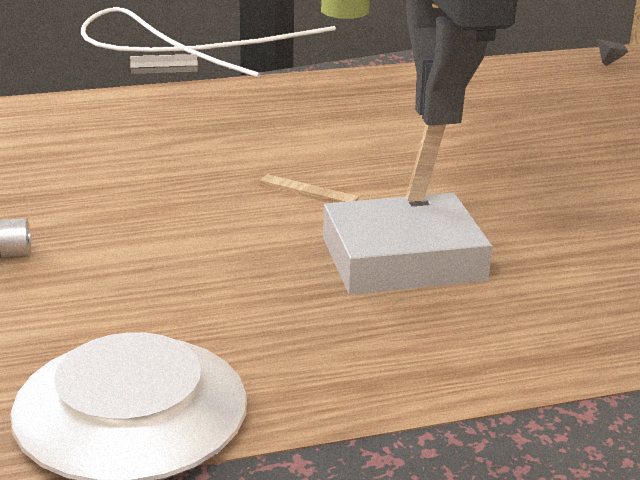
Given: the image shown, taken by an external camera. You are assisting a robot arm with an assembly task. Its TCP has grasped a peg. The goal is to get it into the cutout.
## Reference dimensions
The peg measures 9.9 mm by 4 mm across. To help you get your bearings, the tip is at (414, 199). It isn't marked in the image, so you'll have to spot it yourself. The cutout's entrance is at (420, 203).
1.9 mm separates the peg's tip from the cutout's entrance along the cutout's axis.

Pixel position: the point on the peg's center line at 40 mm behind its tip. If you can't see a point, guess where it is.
(431, 138)

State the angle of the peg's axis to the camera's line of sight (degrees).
61 degrees

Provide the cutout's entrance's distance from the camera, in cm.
64.1 cm

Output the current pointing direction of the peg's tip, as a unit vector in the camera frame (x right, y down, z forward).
[-0.19, 0.82, 0.54]

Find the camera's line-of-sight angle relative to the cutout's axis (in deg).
63 degrees

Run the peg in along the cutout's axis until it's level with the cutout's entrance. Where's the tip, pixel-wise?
(414, 202)

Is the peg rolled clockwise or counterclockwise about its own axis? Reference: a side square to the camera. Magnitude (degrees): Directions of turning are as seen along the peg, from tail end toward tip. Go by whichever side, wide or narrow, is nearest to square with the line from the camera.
counterclockwise, 24 degrees

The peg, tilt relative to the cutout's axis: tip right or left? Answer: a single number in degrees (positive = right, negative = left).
-10

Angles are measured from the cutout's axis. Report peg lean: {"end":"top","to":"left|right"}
{"end":"top","to":"right"}

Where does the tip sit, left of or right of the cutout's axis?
left

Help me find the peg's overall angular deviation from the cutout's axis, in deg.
11 degrees
